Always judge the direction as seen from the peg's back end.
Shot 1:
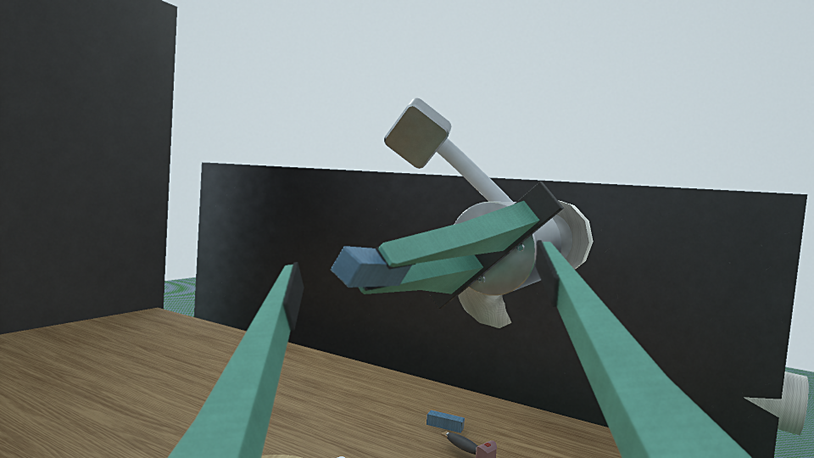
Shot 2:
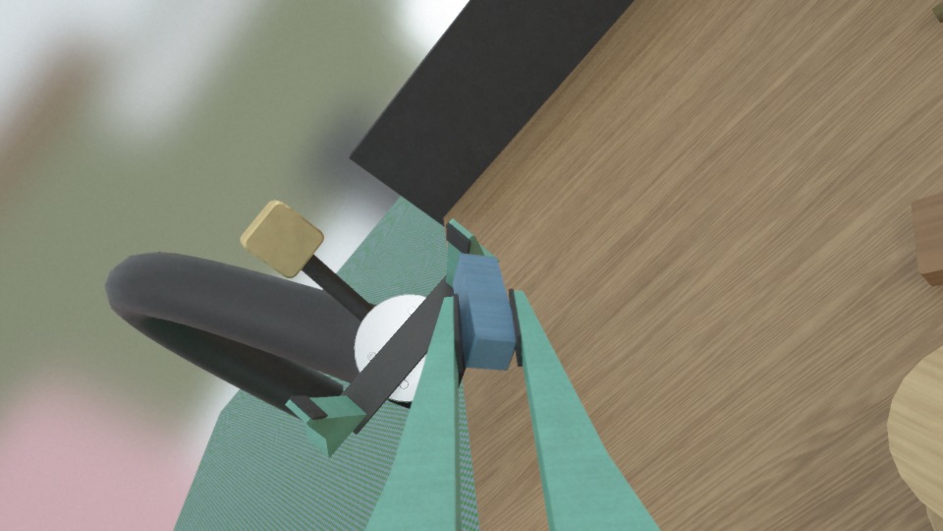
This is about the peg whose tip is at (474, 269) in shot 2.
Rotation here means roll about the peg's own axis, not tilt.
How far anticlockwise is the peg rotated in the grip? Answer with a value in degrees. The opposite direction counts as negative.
-17
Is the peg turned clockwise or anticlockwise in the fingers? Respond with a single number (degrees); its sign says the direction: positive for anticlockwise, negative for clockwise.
-17
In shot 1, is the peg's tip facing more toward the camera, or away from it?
Toward
